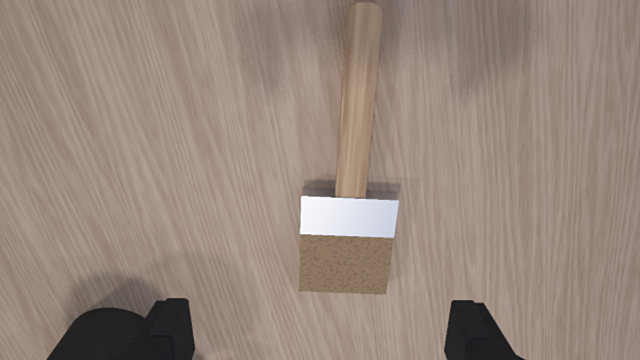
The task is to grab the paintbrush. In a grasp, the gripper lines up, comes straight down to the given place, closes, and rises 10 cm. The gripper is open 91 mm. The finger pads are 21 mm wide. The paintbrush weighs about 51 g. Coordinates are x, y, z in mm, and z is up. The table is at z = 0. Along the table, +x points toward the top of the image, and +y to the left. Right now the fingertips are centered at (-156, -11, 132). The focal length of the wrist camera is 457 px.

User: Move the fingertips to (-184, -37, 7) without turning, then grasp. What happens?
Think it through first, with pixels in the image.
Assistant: Open fingertips: (290, 222) and (434, 222)
Their height above the table: 7 mm
Way in: clear.
The fingers overlap it by 6 mm from their tips.
Width at the pads: 59 mm
Once gripped, the pads press on it head-on.
Weight: about 51 g
Center of mass: (349, 198), 19 mm horizontally from the middle of where it's gripped
The pads can hold that.
Answer: It's held firmly, and lifts cleanly.
